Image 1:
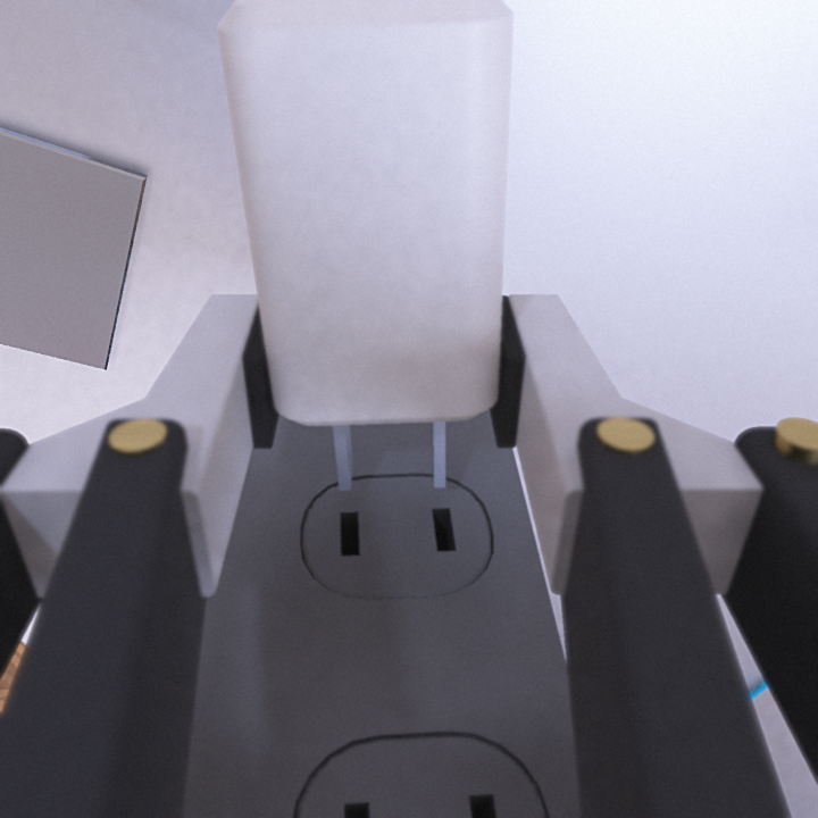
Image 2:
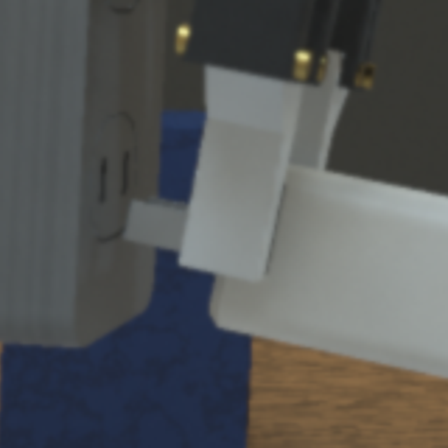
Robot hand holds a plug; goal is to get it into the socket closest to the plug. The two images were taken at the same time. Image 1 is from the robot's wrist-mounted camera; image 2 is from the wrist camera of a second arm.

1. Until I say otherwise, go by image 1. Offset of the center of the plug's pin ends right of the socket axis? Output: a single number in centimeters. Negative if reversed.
-0.07
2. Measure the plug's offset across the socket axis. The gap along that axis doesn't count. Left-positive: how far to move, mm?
-0.7 mm
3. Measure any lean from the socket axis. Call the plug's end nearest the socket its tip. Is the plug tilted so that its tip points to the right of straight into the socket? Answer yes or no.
yes
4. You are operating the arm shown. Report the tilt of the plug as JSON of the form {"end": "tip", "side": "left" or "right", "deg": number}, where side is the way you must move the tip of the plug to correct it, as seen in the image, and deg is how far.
{"end": "tip", "side": "left", "deg": 3}
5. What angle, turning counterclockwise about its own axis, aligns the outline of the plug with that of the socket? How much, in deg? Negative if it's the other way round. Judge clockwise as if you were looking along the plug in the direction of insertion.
3
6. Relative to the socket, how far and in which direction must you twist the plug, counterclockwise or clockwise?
Twist it 3° counterclockwise.
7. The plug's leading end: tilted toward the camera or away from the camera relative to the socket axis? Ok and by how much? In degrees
toward, 9 deg
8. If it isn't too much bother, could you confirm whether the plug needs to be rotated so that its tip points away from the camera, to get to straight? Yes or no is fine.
Yes
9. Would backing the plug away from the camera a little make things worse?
Yes
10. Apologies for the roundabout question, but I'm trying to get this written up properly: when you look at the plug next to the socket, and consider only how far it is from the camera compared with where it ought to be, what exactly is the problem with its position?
It's too far from the camera
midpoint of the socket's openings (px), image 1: (396, 531)
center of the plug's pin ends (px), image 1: (392, 476)
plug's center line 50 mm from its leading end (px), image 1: (372, 90)
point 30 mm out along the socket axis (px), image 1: (400, 358)
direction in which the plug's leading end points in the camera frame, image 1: [0.04, 0.83, 0.55]
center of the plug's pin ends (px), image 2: (135, 216)
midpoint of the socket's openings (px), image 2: (114, 176)
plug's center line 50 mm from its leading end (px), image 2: (429, 280)
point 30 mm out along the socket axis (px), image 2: (291, 186)
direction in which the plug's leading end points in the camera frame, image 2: [-0.98, -0.20, 0.08]
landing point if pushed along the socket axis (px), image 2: (113, 215)
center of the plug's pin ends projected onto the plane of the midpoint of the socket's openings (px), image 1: (392, 494)
